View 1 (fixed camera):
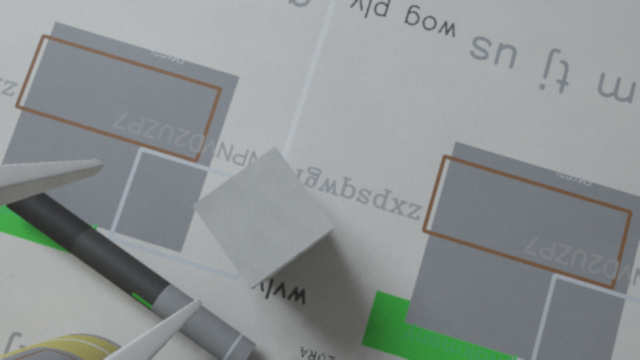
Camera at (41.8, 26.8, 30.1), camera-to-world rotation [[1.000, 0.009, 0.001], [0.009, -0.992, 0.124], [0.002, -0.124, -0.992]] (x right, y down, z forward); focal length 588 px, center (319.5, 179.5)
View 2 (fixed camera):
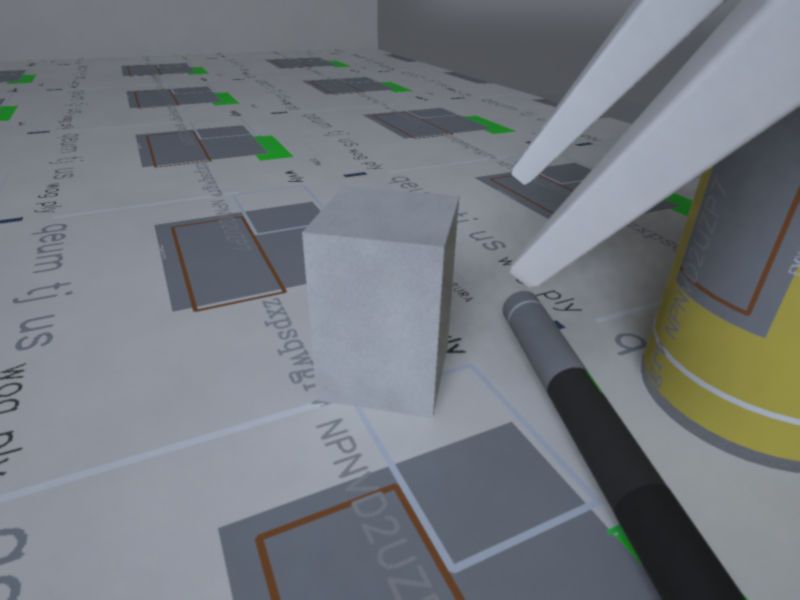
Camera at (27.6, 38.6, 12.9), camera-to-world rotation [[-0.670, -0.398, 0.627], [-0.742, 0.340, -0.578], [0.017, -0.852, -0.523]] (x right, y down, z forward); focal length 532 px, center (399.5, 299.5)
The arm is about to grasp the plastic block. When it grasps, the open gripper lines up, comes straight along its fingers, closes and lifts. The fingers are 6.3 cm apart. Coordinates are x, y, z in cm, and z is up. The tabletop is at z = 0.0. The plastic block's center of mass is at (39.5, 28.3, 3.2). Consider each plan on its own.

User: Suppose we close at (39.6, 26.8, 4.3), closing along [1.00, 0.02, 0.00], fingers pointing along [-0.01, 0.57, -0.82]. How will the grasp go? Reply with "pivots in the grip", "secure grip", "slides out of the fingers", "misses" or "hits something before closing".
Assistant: slides out of the fingers

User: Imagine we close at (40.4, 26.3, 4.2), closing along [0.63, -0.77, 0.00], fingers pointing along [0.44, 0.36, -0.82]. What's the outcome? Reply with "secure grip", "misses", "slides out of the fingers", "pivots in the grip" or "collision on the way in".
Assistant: collision on the way in

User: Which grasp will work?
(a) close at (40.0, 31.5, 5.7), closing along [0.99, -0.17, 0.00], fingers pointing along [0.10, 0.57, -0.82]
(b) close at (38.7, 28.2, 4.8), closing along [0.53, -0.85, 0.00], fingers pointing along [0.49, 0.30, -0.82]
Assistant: (b)

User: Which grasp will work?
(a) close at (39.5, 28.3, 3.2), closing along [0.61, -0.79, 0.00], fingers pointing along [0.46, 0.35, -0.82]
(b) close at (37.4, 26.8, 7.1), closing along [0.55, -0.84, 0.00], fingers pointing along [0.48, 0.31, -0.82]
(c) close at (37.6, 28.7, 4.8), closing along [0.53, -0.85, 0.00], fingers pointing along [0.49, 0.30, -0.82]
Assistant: (a)

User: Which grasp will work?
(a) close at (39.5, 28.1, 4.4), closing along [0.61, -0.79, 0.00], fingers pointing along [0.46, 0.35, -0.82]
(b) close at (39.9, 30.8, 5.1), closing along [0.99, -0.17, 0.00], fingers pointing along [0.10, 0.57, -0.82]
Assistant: (a)

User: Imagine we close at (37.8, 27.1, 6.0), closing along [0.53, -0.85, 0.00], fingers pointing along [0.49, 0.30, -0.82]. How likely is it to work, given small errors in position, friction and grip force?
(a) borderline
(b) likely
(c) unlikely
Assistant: a
